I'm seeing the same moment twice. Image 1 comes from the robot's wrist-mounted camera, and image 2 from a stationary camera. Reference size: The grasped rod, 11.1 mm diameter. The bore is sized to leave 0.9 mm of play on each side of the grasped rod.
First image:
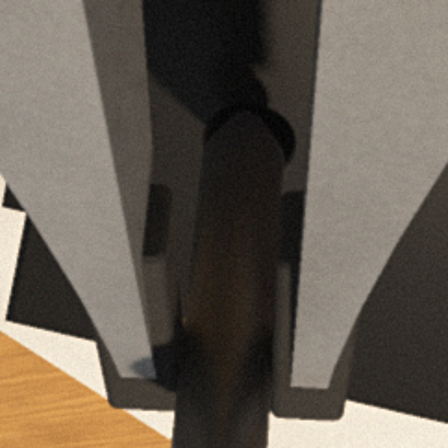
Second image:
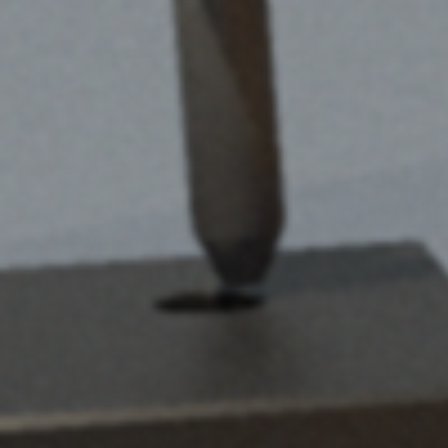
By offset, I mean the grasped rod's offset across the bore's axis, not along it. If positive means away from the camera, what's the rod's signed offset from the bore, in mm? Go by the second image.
+1.9 mm
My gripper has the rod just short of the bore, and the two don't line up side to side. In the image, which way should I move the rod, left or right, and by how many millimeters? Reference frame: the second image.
Left, 3.9 mm
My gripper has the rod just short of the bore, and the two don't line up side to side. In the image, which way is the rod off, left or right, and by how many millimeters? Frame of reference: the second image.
Right, 3.9 mm
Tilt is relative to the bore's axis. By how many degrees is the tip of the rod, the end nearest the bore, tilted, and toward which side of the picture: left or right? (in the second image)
2° to the right
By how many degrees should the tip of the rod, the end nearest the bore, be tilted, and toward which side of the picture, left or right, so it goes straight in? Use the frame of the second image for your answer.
2° to the left
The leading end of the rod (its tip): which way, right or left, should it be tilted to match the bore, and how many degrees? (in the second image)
Left, 2°
